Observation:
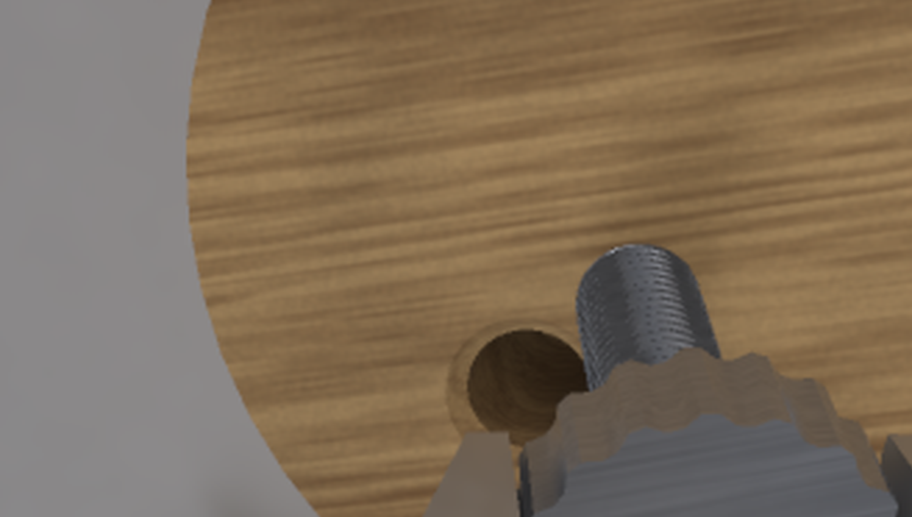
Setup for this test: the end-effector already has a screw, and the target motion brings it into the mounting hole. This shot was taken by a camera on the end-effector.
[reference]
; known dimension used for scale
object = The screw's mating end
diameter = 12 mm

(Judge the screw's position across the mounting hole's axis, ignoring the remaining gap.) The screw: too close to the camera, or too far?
Too close

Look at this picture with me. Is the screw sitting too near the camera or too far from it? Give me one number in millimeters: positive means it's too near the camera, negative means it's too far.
+13.5 mm

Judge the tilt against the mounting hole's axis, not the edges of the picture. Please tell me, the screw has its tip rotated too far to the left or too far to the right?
Too far to the left.

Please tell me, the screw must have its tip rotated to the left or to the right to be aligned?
To the right.

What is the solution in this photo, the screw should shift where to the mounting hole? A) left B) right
A
